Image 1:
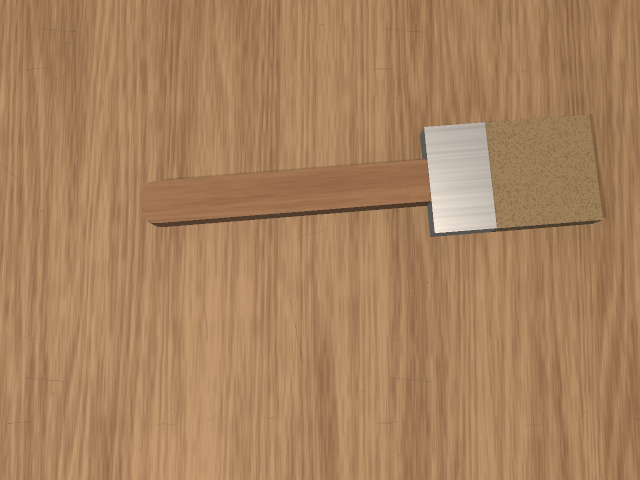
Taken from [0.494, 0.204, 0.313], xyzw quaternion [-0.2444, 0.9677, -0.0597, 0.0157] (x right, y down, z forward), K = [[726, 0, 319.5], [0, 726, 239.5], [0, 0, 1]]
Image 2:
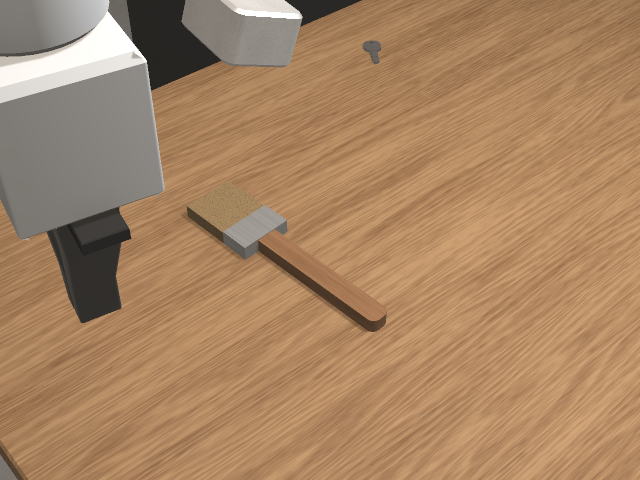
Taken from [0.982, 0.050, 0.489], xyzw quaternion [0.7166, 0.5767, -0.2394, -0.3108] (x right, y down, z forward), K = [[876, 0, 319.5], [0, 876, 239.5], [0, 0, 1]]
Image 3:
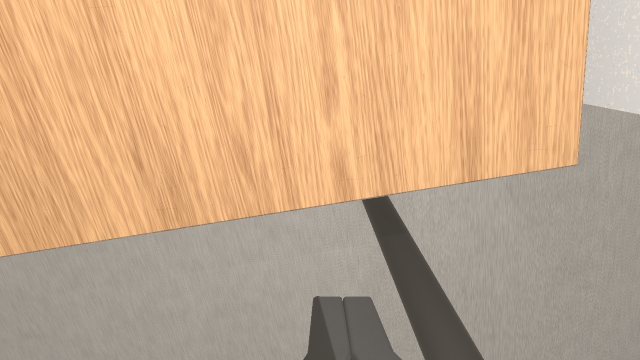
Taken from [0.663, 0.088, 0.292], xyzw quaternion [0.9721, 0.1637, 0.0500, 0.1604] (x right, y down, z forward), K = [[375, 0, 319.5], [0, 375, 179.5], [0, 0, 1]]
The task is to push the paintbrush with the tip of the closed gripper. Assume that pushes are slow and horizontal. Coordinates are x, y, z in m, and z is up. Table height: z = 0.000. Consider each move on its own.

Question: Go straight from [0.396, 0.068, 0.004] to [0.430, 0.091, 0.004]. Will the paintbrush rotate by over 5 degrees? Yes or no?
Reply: No

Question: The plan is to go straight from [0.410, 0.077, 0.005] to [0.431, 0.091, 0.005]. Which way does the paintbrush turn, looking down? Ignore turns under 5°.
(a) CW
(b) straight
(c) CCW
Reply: b

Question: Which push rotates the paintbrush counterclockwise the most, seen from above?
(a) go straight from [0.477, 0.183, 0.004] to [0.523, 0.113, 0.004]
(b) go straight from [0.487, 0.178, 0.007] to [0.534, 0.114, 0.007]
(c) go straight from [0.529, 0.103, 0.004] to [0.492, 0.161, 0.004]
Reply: (c)
